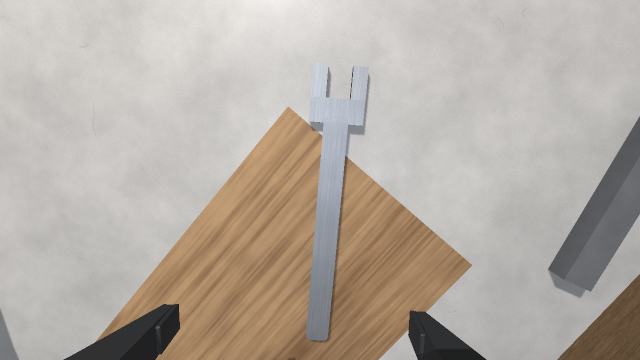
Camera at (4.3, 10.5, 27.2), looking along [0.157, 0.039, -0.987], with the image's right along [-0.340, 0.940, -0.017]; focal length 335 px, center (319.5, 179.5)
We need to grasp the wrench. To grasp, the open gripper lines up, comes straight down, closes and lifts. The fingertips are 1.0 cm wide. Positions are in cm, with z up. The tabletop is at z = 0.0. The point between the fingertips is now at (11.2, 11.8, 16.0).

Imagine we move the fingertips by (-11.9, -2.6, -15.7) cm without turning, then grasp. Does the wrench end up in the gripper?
No.

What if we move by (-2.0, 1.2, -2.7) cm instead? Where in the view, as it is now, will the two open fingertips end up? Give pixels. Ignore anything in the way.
(245, 250) and (436, 255)

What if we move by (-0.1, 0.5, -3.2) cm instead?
(220, 279) and (402, 284)

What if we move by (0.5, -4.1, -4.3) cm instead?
(133, 248) and (304, 253)

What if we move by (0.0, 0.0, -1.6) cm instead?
(196, 294) and (399, 300)
